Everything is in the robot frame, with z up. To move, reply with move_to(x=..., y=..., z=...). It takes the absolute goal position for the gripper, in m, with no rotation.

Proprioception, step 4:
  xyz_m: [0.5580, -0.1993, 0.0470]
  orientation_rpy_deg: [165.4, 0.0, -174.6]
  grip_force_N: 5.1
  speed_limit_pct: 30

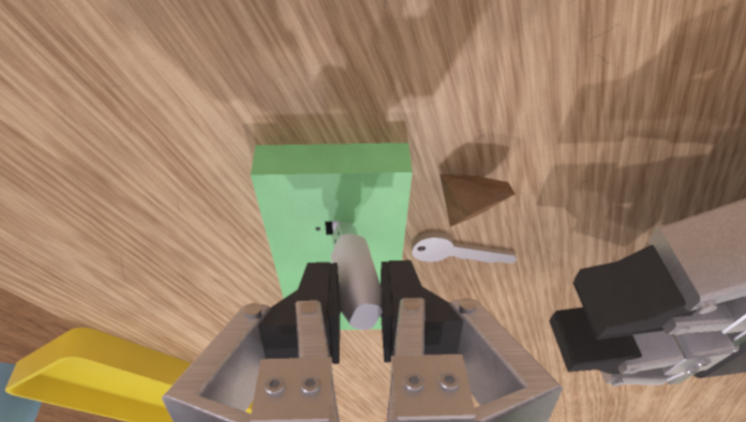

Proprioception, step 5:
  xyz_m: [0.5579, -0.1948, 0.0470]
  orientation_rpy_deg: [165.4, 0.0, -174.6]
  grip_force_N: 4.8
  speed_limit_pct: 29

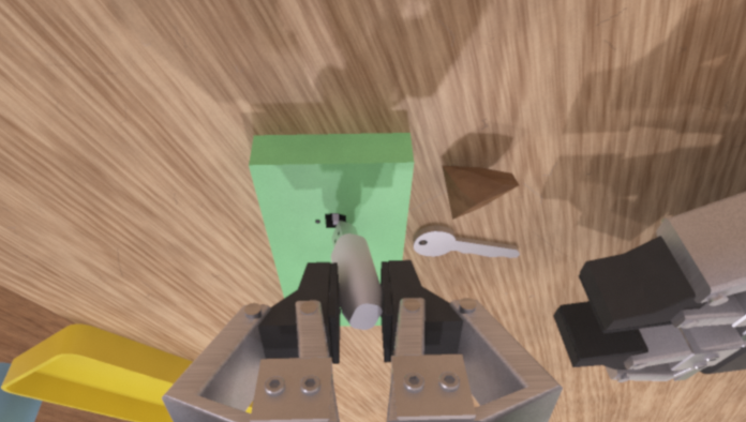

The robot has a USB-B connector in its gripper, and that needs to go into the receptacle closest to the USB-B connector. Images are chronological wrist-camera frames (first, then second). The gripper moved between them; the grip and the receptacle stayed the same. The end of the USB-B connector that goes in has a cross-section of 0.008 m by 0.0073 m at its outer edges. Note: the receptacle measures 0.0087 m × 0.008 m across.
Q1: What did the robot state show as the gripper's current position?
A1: [0.5579, -0.1948, 0.0470]
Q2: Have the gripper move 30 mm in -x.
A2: move_to(x=0.5279, y=-0.1948, z=0.0470)
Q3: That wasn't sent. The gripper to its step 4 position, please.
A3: move_to(x=0.5580, y=-0.1993, z=0.0470)
